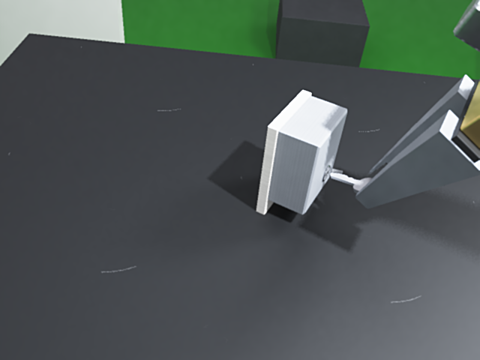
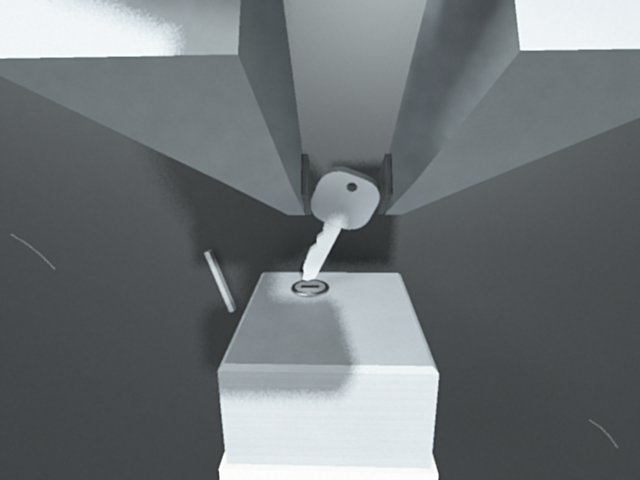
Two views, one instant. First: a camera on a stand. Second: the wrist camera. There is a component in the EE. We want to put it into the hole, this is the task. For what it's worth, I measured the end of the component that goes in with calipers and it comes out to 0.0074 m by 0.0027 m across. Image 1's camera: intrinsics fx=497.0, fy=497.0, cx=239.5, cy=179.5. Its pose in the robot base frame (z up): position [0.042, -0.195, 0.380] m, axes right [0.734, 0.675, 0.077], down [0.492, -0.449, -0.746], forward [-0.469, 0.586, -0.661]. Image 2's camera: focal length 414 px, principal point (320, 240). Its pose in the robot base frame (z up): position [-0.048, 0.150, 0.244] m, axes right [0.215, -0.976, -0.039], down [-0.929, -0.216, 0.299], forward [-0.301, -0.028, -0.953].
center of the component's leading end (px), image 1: (331, 174)
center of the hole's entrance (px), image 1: (326, 173)
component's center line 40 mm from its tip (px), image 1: (363, 185)
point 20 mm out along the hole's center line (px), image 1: (346, 181)
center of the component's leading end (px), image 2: (305, 277)
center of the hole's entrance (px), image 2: (310, 286)
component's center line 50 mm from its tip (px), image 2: (349, 190)
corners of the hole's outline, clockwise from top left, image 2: (301, 284), (319, 285), (319, 288), (300, 287)
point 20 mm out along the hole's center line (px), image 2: (309, 243)
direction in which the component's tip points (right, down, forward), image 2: [-0.35, 0.70, 0.62]
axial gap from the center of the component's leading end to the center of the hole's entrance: 4.0 mm
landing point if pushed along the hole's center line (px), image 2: (305, 285)
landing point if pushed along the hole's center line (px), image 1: (327, 172)
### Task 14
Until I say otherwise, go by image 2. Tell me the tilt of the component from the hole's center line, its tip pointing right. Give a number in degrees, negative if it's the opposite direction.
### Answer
-20.0
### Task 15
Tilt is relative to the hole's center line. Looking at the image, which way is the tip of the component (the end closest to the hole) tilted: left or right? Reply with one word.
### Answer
left
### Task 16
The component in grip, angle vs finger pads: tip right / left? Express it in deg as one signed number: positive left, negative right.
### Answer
+21.5
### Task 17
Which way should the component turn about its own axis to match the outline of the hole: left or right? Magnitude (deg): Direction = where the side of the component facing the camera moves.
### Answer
Hard to tell from this view: somewhere between 26.0° left and 3.0° right. I'd look again from closer, or from another side.
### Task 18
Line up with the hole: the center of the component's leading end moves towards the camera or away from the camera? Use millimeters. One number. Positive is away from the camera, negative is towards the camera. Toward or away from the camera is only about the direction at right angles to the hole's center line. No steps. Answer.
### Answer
-0.7
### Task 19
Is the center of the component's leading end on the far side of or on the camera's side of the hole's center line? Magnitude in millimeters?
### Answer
far side, 0.7 mm
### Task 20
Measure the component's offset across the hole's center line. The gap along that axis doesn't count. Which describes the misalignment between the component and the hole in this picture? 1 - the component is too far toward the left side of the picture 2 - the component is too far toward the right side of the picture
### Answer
1
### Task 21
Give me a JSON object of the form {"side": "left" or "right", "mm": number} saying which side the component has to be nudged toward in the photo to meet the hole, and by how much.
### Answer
{"side": "right", "mm": 2.1}
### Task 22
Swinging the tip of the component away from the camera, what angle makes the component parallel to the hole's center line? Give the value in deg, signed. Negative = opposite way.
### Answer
-24.7
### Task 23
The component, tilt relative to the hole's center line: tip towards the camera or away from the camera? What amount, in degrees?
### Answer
away, 24.7°
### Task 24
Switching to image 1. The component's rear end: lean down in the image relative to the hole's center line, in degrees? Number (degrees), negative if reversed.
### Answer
-2.6
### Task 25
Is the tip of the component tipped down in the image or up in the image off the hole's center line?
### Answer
down
